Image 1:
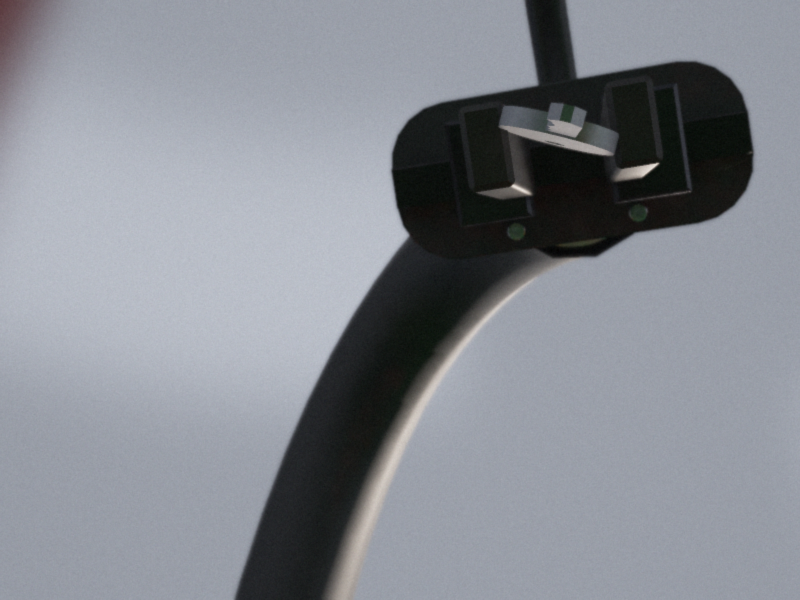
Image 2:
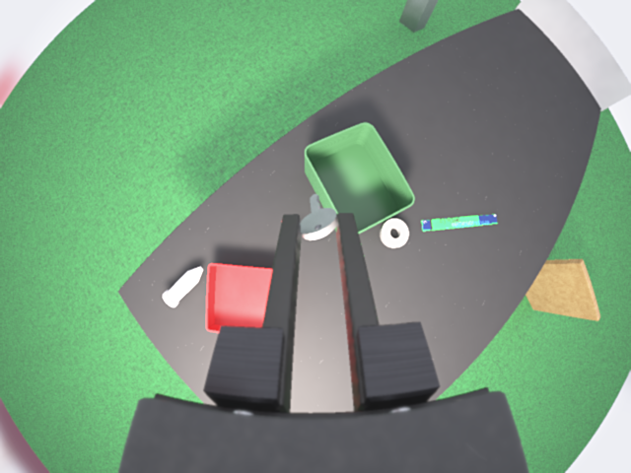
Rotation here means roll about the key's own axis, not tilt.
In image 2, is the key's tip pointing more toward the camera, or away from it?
Away
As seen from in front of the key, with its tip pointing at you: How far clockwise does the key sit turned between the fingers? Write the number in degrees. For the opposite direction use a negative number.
23.1
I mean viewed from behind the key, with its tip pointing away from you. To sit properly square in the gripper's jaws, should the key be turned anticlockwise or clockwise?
Clockwise
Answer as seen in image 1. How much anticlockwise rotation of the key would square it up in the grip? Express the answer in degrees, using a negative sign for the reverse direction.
23.1
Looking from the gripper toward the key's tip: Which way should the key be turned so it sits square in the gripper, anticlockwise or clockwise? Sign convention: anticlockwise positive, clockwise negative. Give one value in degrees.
-23.1
